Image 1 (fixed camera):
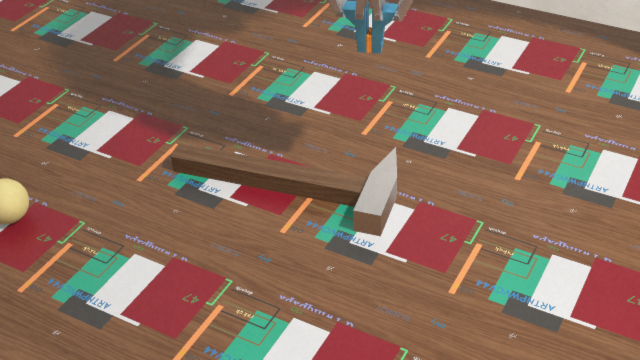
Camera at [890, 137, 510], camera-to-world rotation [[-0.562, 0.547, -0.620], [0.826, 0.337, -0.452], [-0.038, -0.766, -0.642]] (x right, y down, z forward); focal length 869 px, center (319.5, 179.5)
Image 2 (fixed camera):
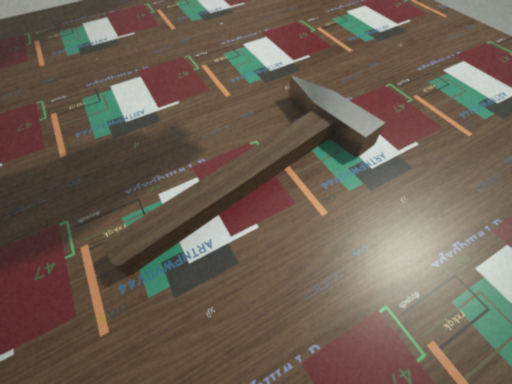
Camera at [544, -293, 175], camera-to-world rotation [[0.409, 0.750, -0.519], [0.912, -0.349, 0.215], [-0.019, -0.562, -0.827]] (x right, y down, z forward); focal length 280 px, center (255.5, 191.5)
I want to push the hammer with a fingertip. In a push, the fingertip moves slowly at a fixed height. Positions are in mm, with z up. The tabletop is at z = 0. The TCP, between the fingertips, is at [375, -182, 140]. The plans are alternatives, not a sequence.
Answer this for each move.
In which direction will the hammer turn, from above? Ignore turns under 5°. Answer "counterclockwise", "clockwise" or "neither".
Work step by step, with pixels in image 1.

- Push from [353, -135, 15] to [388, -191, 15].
Center of mass: [365, 193]
Path: [428, 172] to [354, 172]
Looking along the push, its line passes 24 mm right of the center of mass.
Pushing on the right turns it counterclockwise.
Answer: counterclockwise

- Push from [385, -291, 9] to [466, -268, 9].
Center of mass: [365, 193]
Path: [267, 141] to [232, 197]
Looking along the push, its line passes 112 mm right of the center of mass.
Pushing on the right turns it counterclockwise.
Answer: counterclockwise

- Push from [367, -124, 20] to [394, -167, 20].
Center of mass: [365, 193]
Path: [431, 181] to [373, 181]
Looking along the push, its line passes 6 mm right of the center of mass.
Pushing on the right turns it counterclockwise.
Answer: counterclockwise
